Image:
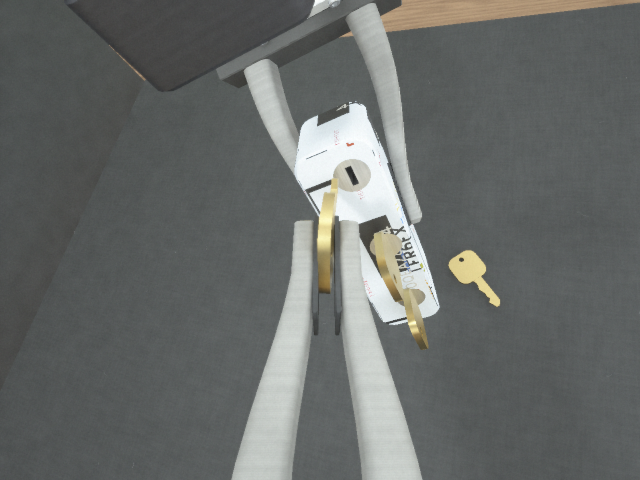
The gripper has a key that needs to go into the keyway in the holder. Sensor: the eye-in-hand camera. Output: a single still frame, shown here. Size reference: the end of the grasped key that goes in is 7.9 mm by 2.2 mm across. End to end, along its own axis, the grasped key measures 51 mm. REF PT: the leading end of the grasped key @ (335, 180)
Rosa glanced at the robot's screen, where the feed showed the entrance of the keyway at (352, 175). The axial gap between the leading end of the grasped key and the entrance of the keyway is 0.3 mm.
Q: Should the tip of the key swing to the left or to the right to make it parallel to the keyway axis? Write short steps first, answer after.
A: Tip at (335, 180)
50 mm back along its center line: (324, 268)
If it were straight, that would be at (335, 281)
The difference has a component of 10.4 px to the left
At about 3.79 px/mm, that's 10.4 / 3.79 = 2.7 mm
Its tail end leans asin(2.7 / 50) = 3° that way, so its tip points to the right
Final answer: Left
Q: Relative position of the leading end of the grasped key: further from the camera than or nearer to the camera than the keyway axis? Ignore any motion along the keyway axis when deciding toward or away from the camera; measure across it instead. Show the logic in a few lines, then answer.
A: Tip at (335, 180), keyway at (352, 175)
Gap along the axis ≈ 0.3 mm
Pushed straight in, it lands at (335, 180)
Its miss has a component of 3.9 px further from the camera
Scale that way ≈ 2.34 px/mm
Offset = 3.9 / 2.34 = 1.7 mm
Final answer: Further
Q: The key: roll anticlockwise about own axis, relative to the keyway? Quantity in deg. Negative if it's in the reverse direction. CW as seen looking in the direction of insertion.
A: -25
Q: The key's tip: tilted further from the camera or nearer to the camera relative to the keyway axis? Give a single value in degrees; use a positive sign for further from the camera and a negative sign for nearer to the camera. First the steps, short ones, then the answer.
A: If it were straight, the key would be seen about 32° from end-on
It's seen about 27° from end-on
Its tail end leans 32 - 27 = 5° nearer to the camera, so its tip points further from the camera
Final answer: +5
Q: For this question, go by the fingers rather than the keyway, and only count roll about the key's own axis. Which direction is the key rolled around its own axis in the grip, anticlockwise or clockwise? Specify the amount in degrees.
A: 0°
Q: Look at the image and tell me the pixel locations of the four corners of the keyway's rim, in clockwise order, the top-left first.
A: (344, 168), (350, 165), (359, 183), (353, 185)
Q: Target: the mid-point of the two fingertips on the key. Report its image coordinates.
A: (326, 231)
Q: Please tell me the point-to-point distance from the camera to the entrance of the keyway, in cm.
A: 13.5 cm
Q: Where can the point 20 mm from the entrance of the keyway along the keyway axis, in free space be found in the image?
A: (354, 208)
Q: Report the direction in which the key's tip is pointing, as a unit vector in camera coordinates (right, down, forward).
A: [0.07, -0.59, 0.80]
